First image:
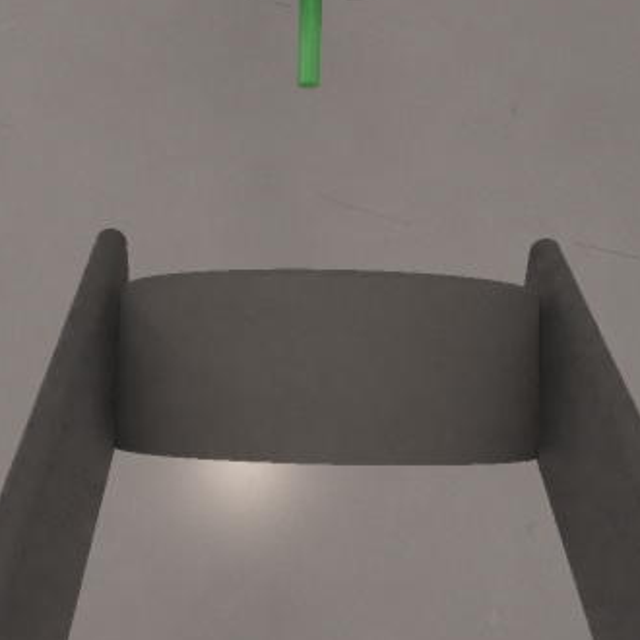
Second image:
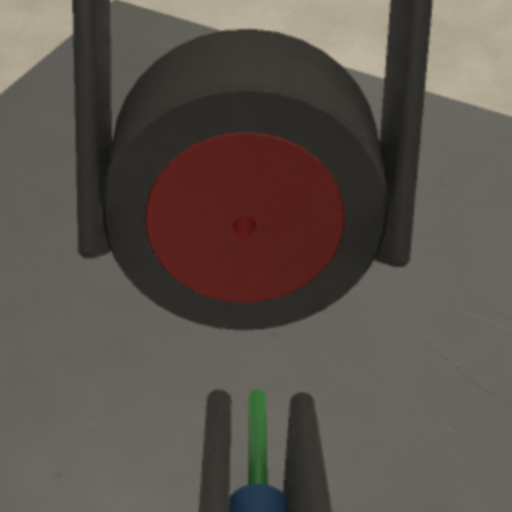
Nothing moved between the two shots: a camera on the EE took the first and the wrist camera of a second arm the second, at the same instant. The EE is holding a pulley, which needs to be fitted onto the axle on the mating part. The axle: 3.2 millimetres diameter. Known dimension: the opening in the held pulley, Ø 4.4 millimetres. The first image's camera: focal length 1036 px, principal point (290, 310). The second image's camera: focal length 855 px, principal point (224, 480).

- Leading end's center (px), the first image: (328, 292)
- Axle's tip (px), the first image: (308, 86)
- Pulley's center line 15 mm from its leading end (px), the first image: (326, 408)
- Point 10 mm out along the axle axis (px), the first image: (306, 155)
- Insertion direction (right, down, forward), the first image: [0.03, -1.00, 0.01]
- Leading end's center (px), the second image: (244, 225)
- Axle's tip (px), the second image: (257, 394)
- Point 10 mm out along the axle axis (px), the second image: (257, 358)
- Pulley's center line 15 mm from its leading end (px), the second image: (244, 180)
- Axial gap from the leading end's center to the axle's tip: 30.2 mm
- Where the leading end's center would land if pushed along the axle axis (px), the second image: (243, 326)
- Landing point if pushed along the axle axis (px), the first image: (335, 61)
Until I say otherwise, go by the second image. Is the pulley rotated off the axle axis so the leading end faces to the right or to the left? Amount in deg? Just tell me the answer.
0.3 degrees right
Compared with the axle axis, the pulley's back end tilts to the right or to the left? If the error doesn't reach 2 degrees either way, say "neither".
neither
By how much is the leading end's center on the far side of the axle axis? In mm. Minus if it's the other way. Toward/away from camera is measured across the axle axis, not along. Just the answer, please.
-15.2
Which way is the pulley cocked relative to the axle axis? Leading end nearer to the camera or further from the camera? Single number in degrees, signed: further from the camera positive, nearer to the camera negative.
+3.7
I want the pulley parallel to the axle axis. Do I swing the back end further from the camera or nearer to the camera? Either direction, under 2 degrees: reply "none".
Further
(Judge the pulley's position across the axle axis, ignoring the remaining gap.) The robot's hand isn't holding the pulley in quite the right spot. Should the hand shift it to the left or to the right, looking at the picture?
It should shift it to the right.
